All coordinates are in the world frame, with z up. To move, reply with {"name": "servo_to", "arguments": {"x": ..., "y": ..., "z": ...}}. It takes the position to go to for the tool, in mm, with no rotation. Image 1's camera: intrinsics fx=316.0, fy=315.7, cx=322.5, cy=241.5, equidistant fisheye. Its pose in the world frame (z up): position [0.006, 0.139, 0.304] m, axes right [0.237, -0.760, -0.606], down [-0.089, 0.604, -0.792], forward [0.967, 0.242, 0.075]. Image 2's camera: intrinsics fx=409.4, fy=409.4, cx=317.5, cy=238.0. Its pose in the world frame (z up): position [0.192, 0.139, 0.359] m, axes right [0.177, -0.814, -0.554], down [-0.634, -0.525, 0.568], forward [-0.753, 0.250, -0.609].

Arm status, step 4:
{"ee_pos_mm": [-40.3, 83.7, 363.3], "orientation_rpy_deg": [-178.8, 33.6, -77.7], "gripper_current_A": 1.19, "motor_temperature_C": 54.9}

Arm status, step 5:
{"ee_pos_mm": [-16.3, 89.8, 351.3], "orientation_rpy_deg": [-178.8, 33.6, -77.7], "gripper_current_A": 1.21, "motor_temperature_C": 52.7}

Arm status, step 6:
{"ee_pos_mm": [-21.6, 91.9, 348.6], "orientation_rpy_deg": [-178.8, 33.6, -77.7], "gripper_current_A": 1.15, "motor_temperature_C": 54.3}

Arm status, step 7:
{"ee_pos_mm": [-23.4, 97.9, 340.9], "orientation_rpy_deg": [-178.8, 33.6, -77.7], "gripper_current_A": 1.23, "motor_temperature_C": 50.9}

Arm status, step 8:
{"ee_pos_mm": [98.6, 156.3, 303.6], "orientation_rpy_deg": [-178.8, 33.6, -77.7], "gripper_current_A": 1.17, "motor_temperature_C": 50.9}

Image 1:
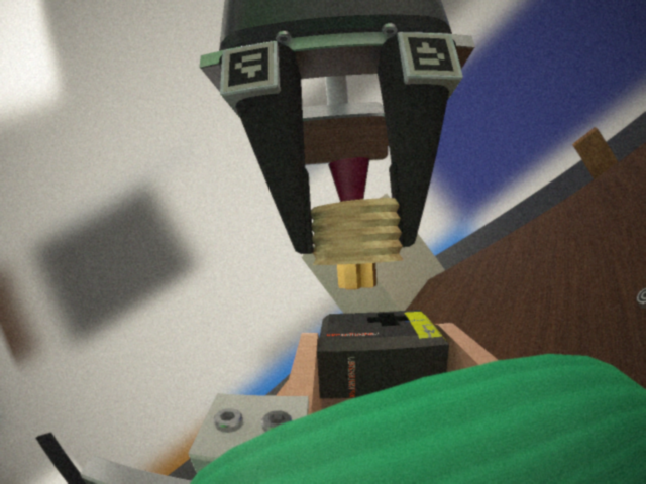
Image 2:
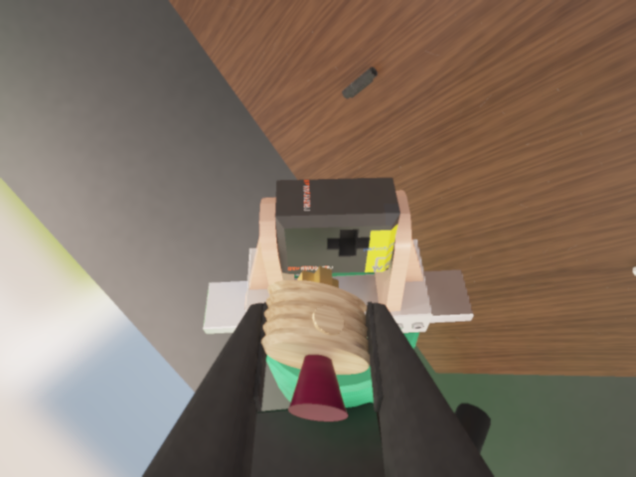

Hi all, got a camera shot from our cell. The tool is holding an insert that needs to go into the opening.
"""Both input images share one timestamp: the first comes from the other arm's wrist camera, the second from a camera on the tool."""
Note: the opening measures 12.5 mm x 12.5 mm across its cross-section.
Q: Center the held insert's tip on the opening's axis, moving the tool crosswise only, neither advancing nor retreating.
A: {"name": "servo_to", "arguments": {"x": 102.1, "y": 149.1, "z": 298.4}}

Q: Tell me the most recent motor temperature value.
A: 50.9 C
